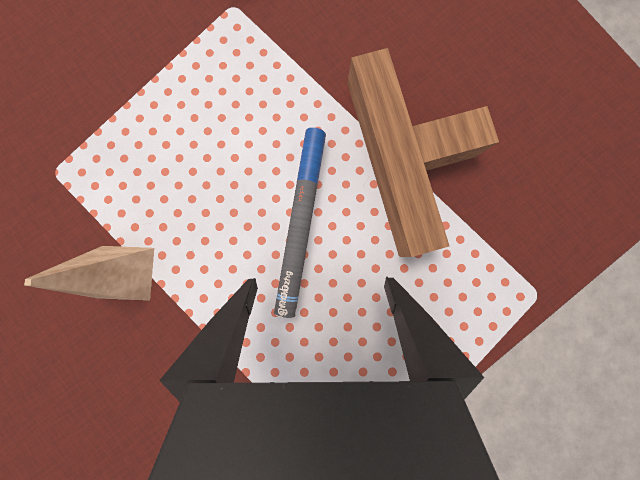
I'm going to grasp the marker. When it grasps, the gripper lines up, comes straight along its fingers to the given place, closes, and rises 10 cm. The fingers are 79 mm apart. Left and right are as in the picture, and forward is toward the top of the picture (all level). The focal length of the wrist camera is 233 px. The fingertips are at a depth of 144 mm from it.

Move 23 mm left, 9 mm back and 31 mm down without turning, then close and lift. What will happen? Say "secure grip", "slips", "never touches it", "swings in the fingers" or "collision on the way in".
secure grip
